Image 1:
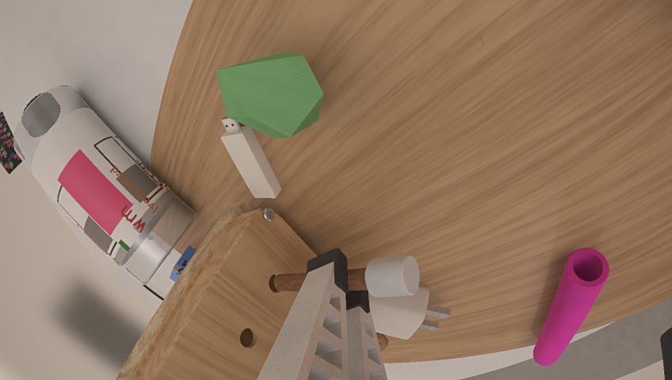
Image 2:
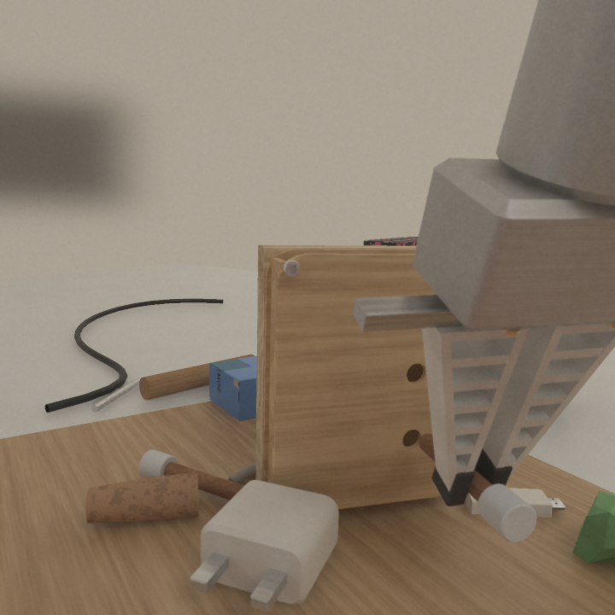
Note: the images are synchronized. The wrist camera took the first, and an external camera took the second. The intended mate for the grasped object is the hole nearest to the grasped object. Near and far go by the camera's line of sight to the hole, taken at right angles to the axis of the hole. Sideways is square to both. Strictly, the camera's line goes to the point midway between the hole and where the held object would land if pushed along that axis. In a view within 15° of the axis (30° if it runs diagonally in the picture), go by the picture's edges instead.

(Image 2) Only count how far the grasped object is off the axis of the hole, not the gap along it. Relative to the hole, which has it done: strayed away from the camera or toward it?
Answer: away
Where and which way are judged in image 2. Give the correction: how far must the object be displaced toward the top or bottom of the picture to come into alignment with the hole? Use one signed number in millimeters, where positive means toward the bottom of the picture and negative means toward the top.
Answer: +3.5 mm
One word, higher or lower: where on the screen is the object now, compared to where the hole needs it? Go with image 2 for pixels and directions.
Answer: higher
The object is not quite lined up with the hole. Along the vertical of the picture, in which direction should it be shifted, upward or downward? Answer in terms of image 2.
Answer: Downward
